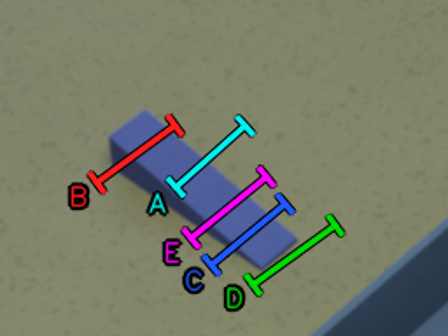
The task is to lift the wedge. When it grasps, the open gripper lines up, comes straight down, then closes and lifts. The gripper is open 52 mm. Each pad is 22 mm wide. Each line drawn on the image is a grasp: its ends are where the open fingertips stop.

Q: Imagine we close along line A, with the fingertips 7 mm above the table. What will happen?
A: A finger hits the wedge on the way in.
